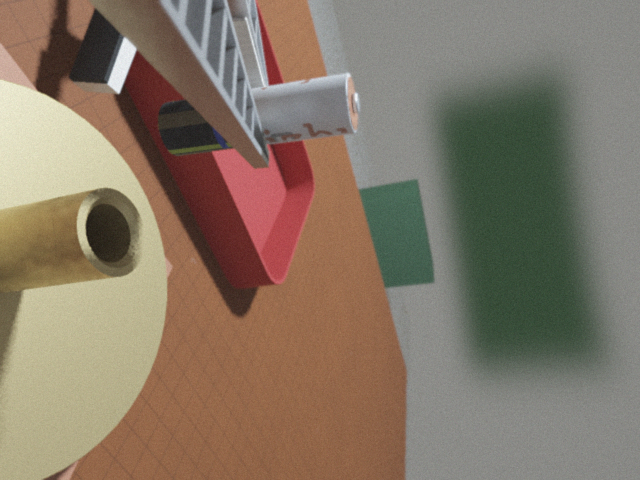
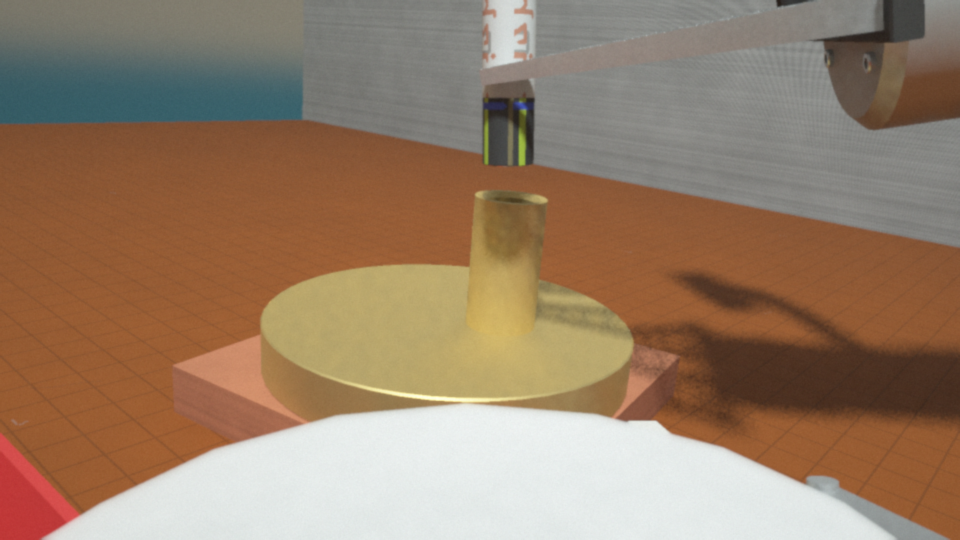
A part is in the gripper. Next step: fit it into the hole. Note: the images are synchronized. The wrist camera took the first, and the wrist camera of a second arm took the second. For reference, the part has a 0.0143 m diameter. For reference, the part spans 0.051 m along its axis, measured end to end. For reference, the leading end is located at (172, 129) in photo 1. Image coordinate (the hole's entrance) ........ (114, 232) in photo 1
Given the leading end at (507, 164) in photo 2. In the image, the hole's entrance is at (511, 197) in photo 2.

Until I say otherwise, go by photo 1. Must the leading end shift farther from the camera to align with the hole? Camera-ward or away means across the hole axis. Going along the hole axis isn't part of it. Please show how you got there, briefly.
Photo 1: leading end at (172, 129), hole at (114, 232)
Photo 2: leading end at (507, 164), hole at (511, 197)
Let g be the gap along the axis, d the offset away from photo 1's camera, and s the offset downward in photo 1
s ≈ -22.9 mm
In photo 1 it looks 19.6 mm out along the axis: 0.75 g + 0.66 d + 0.08 s = 19.6
In photo 2 it looks 8.9 mm out along the axis: 0.98 g - 0.1 d + 0.16 s = 8.9
Solving: g = 14.5 mm, d = 16.0 mm
Answer: no
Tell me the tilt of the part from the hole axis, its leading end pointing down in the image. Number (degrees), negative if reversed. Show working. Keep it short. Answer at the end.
Leading end at (172, 129)
50 mm back along its center line: (353, 103)
If it were straight, that would be at (348, 85)
The difference has a component of 17.7 px down in the image
At about 4.29 px/mm, that's 17.7 / 4.29 = 4.1 mm
Its rear end leans asin(4.1 / 50) = 5° that way, so its leading end points up in the image
Answer: -5
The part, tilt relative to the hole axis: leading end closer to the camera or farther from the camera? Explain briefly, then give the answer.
Leading end at (172, 129)
50 mm back along its center line: (353, 103)
If it were straight, that would be at (348, 85)
The difference has a component of 1.7 px farther from the camera
At about 0.8 px/mm, that's 1.7 / 0.8 = 2.1 mm
Its rear end leans asin(2.1 / 50) = 2° that way, so its leading end points closer to the camera
Answer: closer
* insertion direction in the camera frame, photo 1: [-0.95, 0.14, 0.30]
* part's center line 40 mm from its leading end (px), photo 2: (509, 13)
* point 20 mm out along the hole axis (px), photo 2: (517, 134)
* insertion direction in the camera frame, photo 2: [-0.08, 0.96, 0.28]
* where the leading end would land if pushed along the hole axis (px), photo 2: (503, 214)
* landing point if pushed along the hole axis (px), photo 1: (129, 140)
